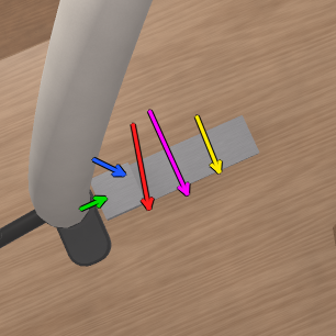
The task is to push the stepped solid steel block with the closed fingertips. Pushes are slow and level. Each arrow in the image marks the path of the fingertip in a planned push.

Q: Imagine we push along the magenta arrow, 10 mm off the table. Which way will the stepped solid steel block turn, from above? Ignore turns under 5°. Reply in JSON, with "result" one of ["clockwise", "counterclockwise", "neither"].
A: {"result": "clockwise"}
